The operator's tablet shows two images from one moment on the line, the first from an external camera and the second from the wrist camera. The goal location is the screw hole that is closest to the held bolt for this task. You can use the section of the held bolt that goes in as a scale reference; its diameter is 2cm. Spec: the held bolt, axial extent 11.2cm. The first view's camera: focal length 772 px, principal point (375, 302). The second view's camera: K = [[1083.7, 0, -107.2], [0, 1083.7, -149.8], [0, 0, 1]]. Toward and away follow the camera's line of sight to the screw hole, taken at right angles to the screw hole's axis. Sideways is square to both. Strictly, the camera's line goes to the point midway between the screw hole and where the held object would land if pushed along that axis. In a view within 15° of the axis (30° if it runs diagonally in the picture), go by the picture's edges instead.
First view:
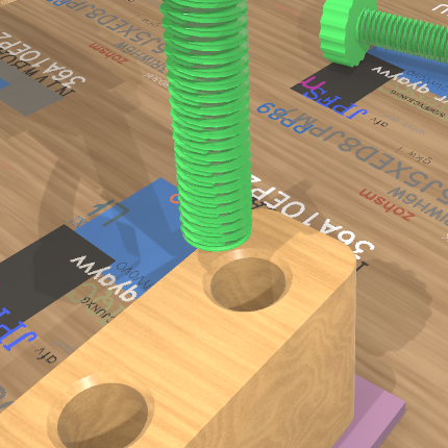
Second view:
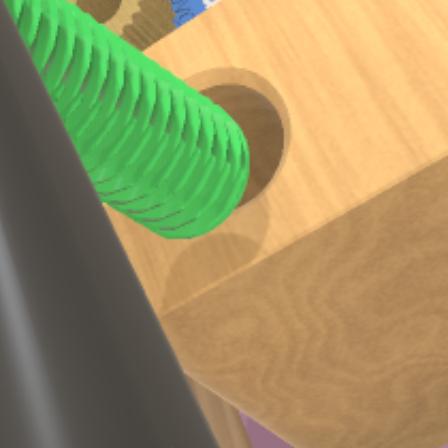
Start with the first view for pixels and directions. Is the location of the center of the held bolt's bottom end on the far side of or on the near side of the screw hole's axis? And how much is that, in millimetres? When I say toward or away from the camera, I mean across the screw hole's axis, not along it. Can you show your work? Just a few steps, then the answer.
The first view: tip at (217, 231), screw hole at (247, 278)
The second view: tip at (191, 172), screw hole at (211, 141)
Let g be the gap along the axis, d the offset away from the first view's camera, and s the offset to the right in the first view
s ≈ -6.5 mm
In the first view it looks 14.3 mm out along the axis: 0.7 g + 0.71 d + 0.01 s = 14.3
In the second view it looks -0.9 mm out along the axis: 0.62 g - 0.36 d + 0.7 s = -0.9
Solving: g = 11.2 mm, d = 9.2 mm
Answer: 9.2 mm to the far side
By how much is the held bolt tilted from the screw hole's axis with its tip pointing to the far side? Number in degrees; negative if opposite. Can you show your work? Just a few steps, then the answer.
If it were straight, the held bolt would be seen about 48° from end-on
It's seen about 52° from end-on
Its back end leans 52 - 48 = 4° to the far side, so its tip points to the near side
Answer: -4
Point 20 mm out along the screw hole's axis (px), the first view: (240, 226)
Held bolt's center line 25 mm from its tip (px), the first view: (212, 154)
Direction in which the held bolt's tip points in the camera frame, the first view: [-0.09, 0.73, 0.67]
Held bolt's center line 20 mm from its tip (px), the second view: (103, 115)
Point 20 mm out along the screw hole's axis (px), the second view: (144, 79)
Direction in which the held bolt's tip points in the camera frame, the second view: [0.72, 0.52, 0.47]
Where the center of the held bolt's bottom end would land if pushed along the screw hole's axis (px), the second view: (229, 205)
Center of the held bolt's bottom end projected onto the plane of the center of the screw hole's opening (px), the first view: (221, 259)
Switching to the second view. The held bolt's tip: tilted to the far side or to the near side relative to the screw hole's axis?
Near side
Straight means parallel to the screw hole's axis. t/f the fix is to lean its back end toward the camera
true
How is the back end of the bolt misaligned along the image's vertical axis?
Tilted down
